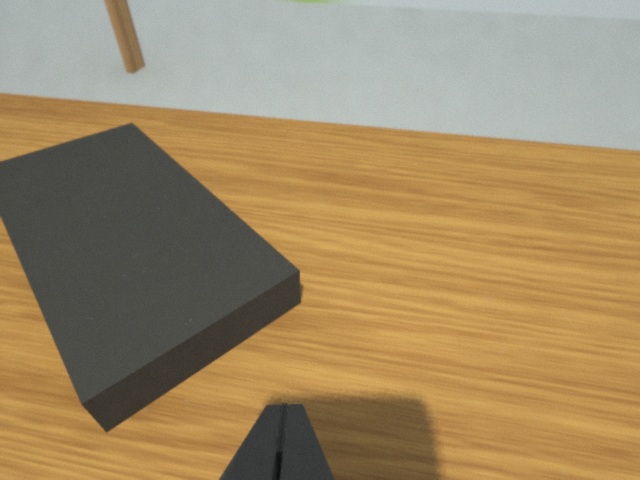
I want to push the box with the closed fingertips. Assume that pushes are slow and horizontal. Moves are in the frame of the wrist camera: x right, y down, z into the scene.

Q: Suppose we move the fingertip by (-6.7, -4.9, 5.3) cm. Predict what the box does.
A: It slides along with almost no turn.

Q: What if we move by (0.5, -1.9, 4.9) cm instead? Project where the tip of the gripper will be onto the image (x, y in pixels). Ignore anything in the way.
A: (303, 336)

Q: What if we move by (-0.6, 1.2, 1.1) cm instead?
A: (271, 437)
